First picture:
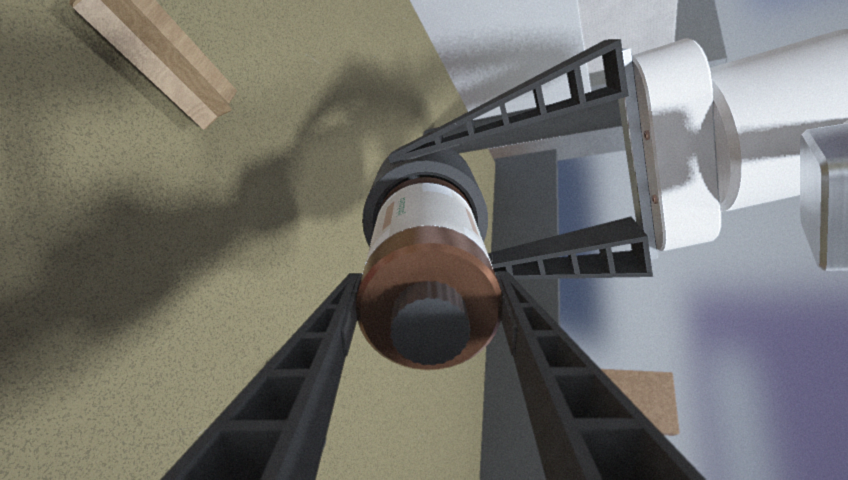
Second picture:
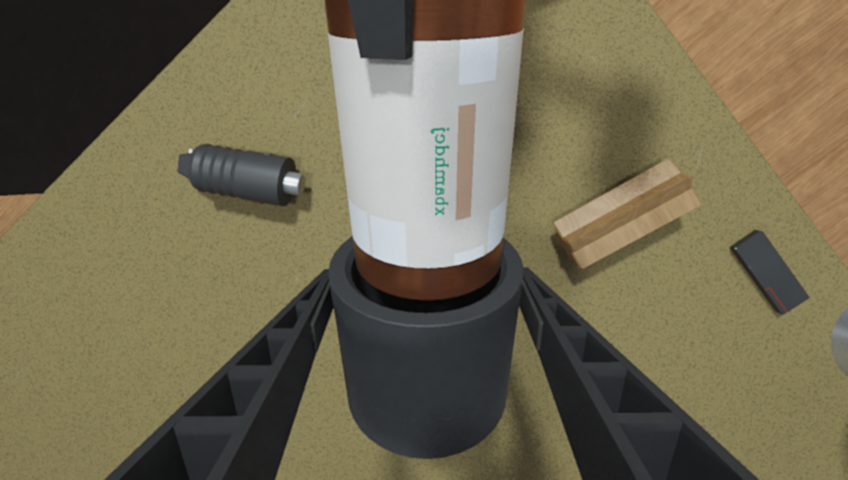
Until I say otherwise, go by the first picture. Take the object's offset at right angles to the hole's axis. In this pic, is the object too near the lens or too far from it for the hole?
Too near
